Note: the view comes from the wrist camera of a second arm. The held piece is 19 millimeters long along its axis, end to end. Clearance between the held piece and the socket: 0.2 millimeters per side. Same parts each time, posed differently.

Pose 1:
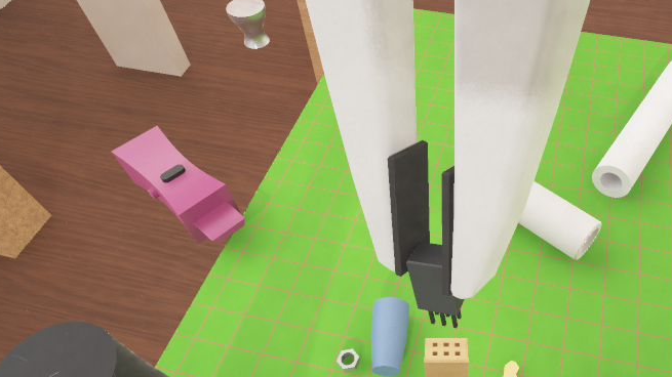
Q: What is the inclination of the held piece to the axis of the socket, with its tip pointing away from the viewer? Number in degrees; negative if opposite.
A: +4
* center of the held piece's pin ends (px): [446, 320]
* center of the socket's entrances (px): [446, 348]
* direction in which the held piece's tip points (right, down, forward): [0.13, 0.72, 0.68]
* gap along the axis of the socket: 9.2 mm

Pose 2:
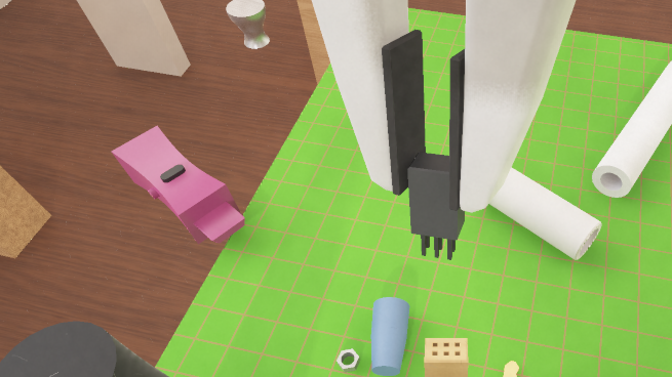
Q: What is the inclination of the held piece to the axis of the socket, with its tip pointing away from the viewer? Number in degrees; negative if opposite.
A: 0
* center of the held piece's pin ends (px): [438, 252]
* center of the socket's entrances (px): [446, 348]
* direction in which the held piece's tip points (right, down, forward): [0.00, 0.77, 0.64]
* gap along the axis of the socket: 27.3 mm

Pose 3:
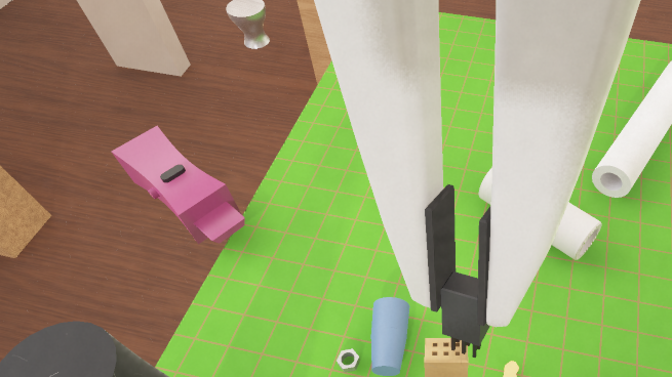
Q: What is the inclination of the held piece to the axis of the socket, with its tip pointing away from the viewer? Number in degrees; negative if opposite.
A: 0
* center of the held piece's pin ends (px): [466, 348]
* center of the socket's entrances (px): [446, 348]
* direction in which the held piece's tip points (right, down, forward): [0.02, 0.77, 0.64]
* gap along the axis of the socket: 0.5 mm

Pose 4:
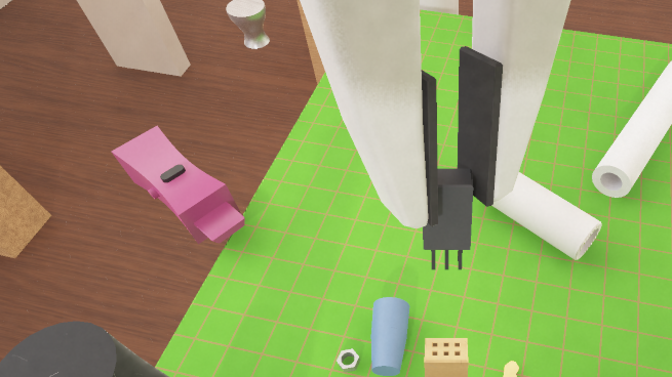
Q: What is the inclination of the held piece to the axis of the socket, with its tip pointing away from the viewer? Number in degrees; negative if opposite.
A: 0
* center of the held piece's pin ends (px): [446, 264]
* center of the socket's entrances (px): [446, 348]
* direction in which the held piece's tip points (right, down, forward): [-0.01, 0.77, 0.64]
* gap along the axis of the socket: 24.9 mm

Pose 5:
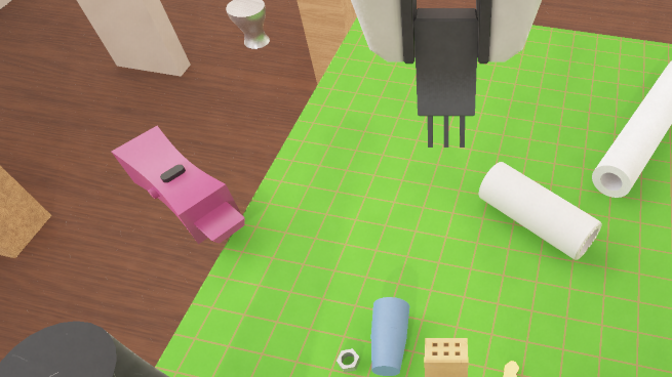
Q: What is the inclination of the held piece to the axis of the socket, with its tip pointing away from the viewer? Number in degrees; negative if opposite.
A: 0
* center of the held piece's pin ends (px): [446, 142]
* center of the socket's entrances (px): [446, 348]
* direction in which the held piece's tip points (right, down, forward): [0.00, 0.77, 0.64]
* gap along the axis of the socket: 50.6 mm

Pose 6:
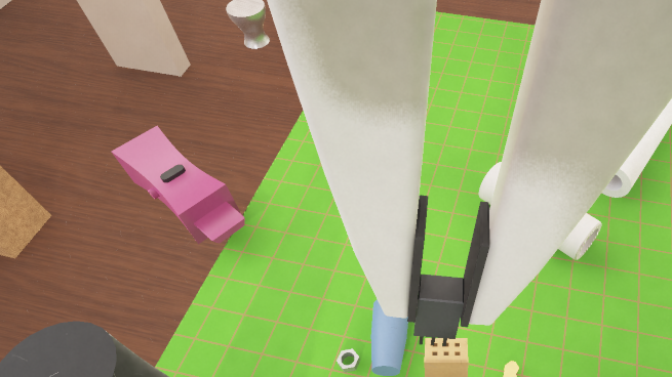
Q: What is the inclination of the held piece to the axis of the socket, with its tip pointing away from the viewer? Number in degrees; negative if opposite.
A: +12
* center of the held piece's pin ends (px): [432, 339]
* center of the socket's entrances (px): [446, 348]
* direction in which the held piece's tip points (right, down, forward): [-0.11, 0.62, 0.78]
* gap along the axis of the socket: 4.5 mm
